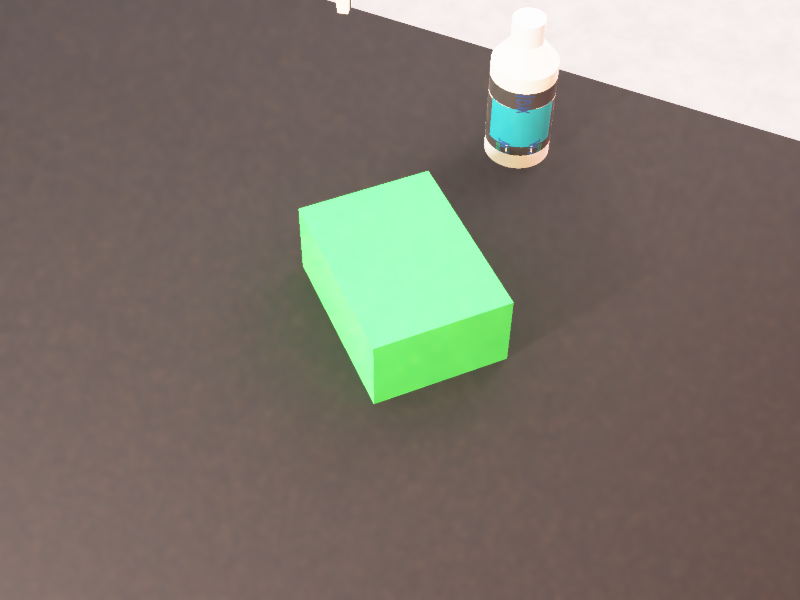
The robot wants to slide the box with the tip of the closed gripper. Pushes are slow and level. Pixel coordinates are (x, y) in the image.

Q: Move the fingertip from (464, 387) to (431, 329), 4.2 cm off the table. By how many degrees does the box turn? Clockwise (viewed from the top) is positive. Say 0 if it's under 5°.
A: 0
